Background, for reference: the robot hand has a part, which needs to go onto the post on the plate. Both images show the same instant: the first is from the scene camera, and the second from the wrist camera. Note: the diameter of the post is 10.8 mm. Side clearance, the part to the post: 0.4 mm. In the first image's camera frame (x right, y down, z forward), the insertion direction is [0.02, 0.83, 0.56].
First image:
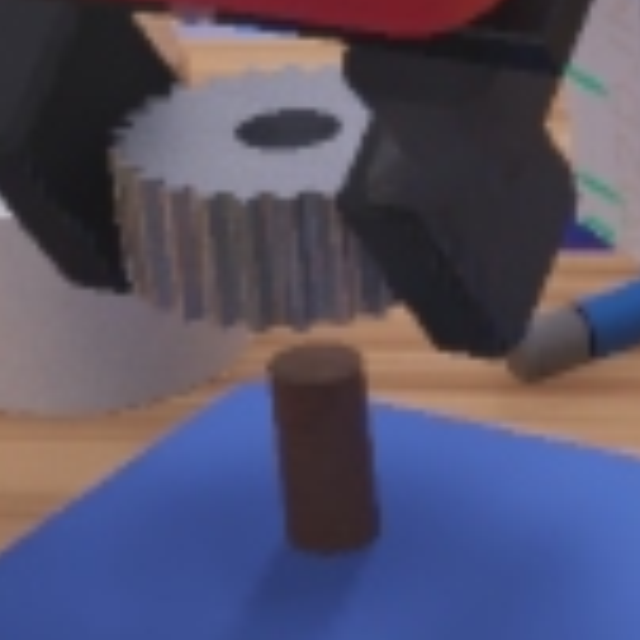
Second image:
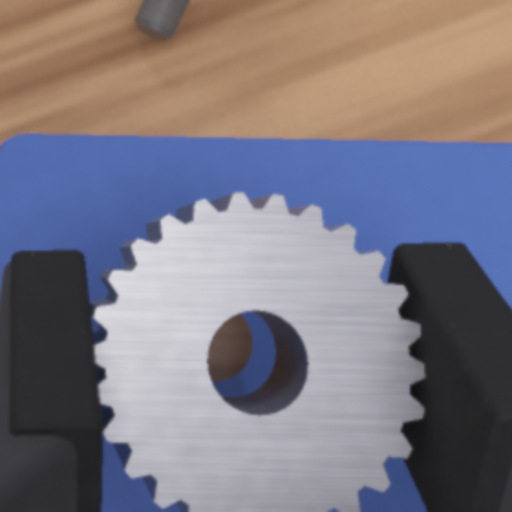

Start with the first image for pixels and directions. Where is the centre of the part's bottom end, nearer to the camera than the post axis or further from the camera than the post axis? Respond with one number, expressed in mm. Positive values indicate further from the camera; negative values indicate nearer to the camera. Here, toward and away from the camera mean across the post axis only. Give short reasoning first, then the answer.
Leading end at (302, 258), post at (315, 363)
Gap along the axis ≈ 12.3 mm
Pushed straight on, it lands at (313, 362)
Its miss has a component of 0.4 px further from the camera
Scale that way ≈ 3.8 px/mm
Offset = 0.4 / 3.8 = 0.1 mm
=> 0.1
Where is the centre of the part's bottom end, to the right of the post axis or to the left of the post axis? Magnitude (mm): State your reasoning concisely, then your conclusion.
Leading end at (302, 258), post at (315, 363)
Gap along the axis ≈ 12.3 mm
Pushed straight on, it lands at (313, 362)
Its miss has a component of 2.2 px to the left
Scale that way ≈ 9.05 px/mm
Offset = 2.2 / 9.05 = 0.2 mm
=> Left, 0.2 mm
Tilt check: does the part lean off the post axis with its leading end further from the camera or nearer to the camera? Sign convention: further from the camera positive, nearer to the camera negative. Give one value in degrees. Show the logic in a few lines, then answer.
Leading end at (302, 258)
10 mm back along its center line: (293, 171)
If it were straight, that would be at (293, 171)
The difference has a component of 0.0 px nearer to the camera
At about 3.55 px/mm, that's 0.0 / 3.55 = 0.0 mm
Its rear end leans asin(0.0 / 10) = 0° that way
=> 0
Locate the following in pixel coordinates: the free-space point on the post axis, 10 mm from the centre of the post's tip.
(306, 278)
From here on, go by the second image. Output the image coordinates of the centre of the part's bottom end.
(230, 350)
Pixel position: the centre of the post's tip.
(214, 341)
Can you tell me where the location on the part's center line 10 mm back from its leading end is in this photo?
(248, 358)
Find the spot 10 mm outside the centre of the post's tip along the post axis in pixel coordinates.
(229, 348)
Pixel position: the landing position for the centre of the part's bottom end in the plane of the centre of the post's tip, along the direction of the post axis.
(212, 342)
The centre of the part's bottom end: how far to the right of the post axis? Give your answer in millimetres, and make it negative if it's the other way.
-0.3
